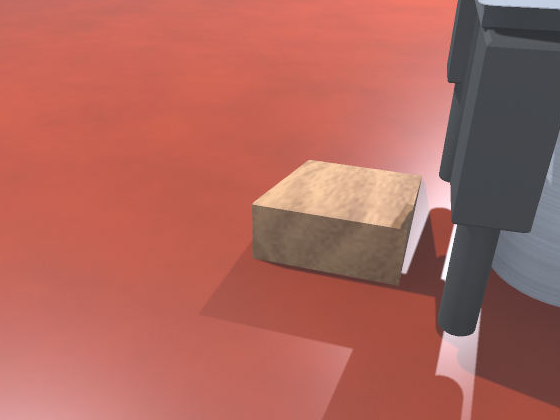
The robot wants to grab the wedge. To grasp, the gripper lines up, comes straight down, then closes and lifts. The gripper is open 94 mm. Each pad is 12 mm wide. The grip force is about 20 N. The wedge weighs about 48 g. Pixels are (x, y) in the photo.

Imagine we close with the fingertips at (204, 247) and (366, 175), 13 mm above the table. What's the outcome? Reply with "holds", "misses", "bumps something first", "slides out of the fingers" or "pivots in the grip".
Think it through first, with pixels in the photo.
Way in: clear.
The fingers overlap it by 13 mm from their tips.
They meet a corner or a slope.
That's too steep for friction to hold.
Answer: slides out of the fingers
